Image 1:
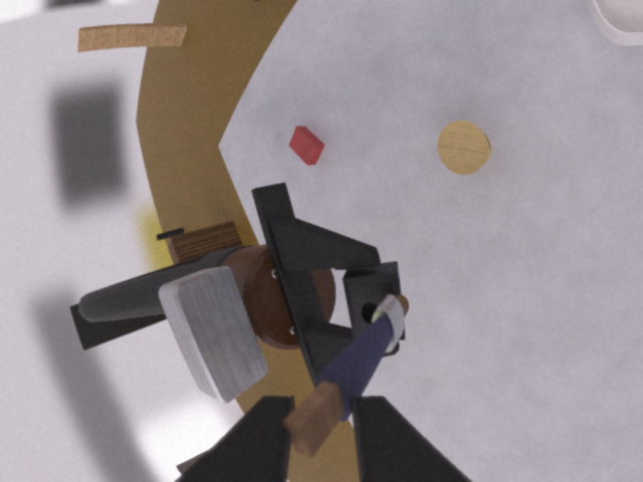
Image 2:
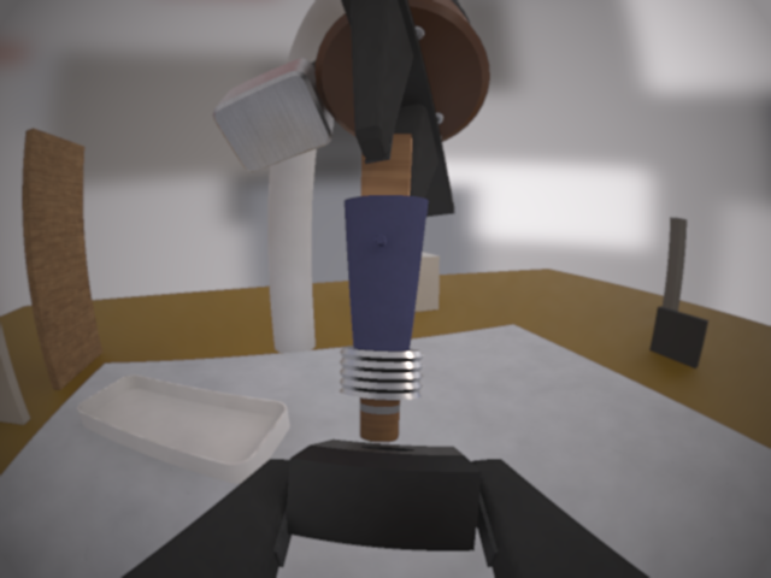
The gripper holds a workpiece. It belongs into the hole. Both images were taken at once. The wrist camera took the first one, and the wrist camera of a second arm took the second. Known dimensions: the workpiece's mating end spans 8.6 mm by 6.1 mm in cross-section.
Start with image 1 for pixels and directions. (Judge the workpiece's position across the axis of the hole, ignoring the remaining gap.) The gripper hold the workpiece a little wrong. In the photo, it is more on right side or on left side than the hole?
Right side

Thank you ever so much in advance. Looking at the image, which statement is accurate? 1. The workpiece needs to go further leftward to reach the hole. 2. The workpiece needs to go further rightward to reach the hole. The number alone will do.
1

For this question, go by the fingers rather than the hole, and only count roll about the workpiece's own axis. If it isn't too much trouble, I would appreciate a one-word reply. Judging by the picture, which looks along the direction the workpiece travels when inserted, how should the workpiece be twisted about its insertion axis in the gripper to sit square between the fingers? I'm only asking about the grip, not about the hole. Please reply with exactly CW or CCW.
CW

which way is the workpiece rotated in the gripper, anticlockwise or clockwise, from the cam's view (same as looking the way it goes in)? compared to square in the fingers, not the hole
anticlockwise

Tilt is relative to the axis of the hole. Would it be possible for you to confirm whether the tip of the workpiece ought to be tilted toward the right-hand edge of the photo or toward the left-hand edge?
It ought to be tilted toward the left-hand edge.

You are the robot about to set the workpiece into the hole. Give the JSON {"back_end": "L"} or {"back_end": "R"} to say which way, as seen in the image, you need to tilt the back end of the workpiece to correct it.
{"back_end": "R"}

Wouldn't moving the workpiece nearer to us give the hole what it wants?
No

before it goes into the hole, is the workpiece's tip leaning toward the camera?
yes

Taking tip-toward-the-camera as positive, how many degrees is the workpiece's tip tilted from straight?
3 degrees

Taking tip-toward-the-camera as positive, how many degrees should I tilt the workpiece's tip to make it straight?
-3 degrees
